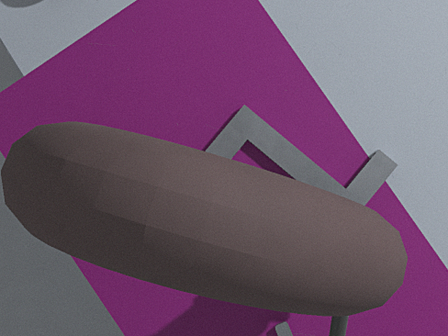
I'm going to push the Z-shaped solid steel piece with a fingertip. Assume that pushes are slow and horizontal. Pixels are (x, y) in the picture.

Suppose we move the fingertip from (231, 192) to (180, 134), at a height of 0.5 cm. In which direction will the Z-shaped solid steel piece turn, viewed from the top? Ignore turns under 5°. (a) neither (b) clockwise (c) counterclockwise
b
